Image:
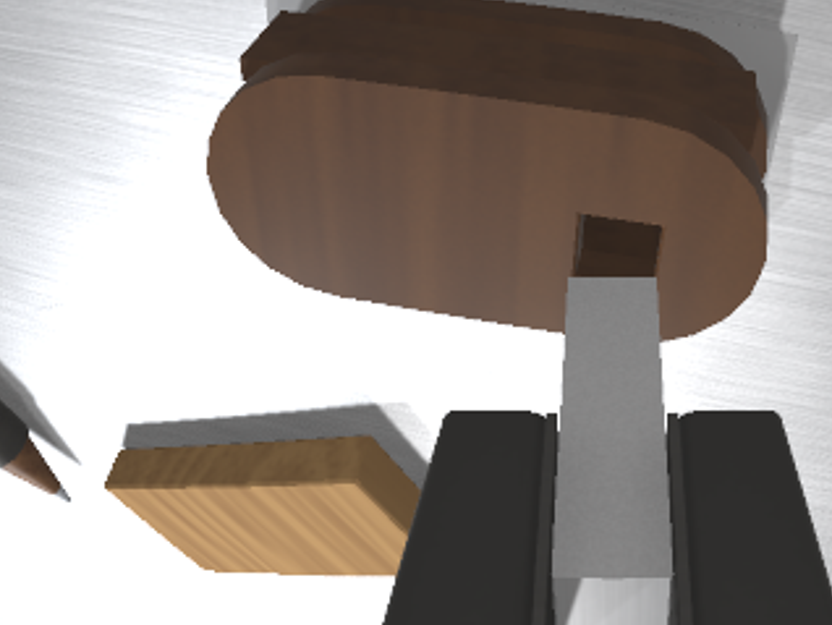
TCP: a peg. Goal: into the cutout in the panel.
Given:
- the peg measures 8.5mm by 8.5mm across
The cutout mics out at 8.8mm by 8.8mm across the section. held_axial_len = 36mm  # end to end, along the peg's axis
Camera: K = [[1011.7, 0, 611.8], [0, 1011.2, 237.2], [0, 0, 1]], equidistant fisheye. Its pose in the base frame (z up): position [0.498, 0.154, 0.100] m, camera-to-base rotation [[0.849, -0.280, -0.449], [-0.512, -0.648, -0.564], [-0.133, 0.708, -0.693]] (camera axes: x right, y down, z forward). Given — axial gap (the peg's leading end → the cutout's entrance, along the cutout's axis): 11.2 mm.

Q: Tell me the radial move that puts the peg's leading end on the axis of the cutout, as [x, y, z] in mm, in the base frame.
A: [-1.6, -1.2, 0.2]

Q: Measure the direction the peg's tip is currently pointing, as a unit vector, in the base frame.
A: [-0.21, -0.10, -0.97]

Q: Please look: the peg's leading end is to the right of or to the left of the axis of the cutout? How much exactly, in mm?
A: 0.6 mm right

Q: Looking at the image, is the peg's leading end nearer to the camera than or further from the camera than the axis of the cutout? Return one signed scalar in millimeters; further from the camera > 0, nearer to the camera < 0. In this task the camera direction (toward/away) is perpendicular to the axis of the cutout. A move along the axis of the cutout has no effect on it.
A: -1.9

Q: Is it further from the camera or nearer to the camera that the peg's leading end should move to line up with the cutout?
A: Further

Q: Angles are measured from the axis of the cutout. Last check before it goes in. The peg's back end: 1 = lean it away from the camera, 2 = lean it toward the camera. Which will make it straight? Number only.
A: 1

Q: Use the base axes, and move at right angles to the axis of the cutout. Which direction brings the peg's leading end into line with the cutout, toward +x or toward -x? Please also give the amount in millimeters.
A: 1.6 mm -x

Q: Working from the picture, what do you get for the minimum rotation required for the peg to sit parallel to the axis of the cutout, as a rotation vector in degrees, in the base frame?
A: [0, -8, 1]

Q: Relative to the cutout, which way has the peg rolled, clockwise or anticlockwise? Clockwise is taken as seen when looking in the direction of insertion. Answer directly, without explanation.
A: Anticlockwise

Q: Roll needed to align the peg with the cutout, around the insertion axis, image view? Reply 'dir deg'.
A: cw 6

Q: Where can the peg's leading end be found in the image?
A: (612, 310)

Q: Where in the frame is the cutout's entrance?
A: (617, 253)

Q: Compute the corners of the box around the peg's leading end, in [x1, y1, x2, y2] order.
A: [568, 275, 656, 343]

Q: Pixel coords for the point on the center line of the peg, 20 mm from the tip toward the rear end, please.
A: (612, 457)

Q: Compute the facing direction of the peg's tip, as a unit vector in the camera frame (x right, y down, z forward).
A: [0.00, -0.56, 0.83]

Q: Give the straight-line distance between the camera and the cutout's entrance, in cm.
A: 11.0 cm

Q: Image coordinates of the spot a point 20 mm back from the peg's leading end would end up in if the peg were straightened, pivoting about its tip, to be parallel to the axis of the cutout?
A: (583, 466)

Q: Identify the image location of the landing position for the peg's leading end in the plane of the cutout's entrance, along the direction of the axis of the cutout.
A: (625, 240)

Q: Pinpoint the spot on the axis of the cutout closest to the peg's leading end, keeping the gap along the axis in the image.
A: (604, 323)
